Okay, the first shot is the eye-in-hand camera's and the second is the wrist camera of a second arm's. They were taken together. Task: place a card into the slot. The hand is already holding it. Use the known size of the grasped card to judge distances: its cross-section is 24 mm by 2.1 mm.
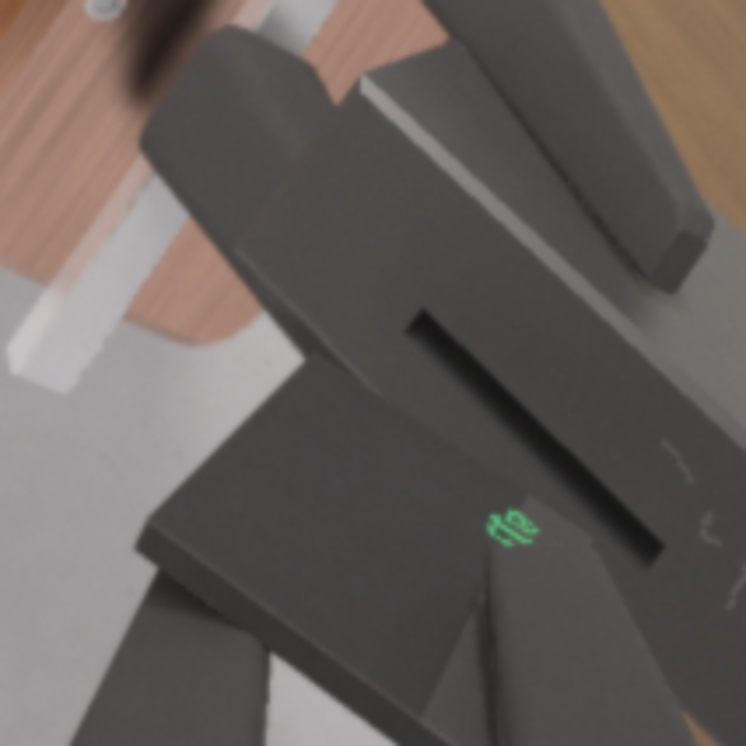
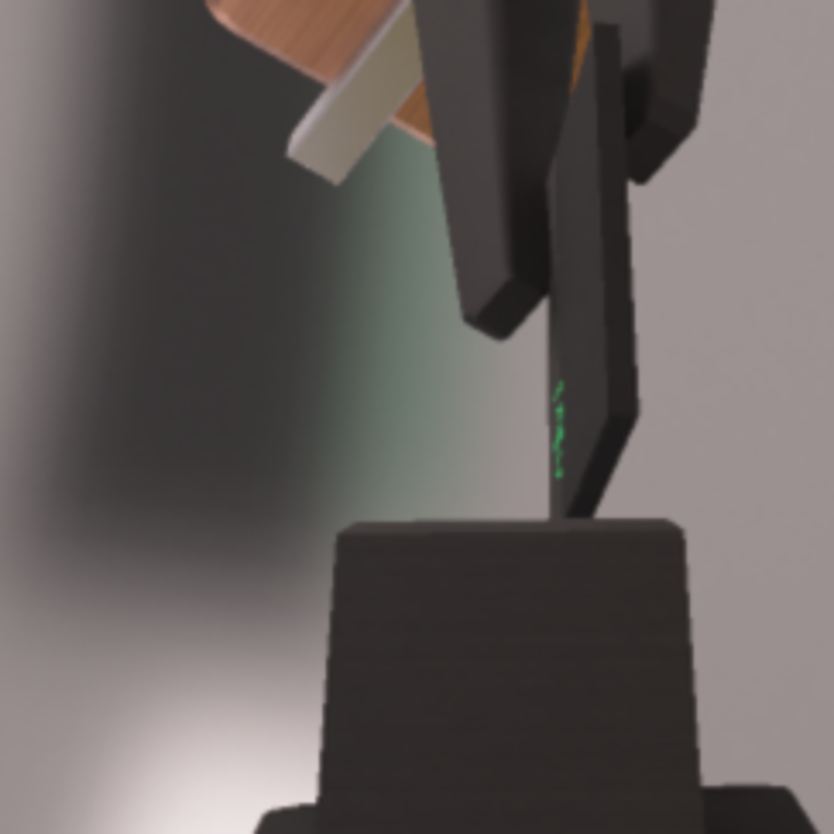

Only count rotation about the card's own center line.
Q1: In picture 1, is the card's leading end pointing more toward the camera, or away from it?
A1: Away
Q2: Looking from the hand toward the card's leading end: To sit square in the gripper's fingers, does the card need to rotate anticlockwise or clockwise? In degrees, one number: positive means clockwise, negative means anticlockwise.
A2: -27.4
